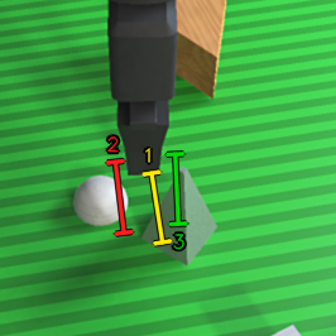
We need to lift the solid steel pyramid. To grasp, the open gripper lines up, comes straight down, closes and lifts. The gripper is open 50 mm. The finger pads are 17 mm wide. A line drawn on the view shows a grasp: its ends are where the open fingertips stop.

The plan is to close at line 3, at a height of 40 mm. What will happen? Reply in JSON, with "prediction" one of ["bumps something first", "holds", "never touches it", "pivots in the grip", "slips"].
{"prediction": "holds"}
